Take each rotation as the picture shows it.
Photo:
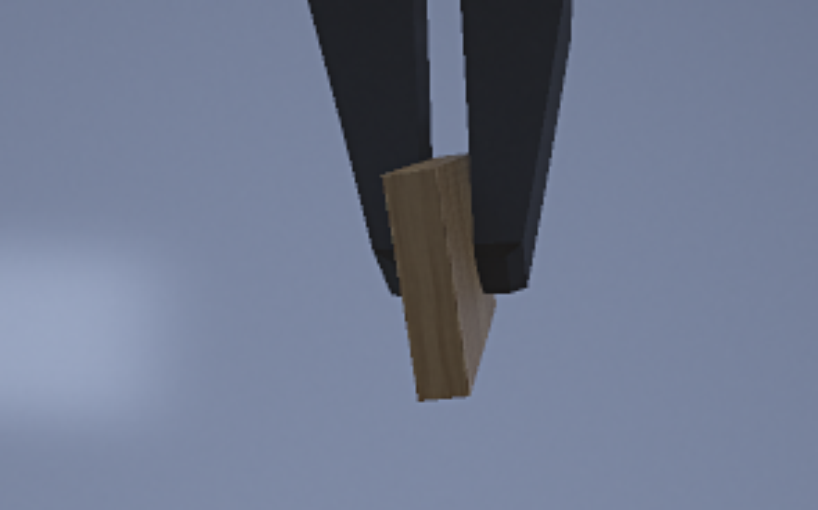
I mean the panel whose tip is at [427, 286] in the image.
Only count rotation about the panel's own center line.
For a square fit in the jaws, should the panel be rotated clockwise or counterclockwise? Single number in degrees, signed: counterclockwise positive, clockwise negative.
-4
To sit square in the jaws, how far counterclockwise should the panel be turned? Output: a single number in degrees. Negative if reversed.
-4
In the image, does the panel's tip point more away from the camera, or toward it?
Toward
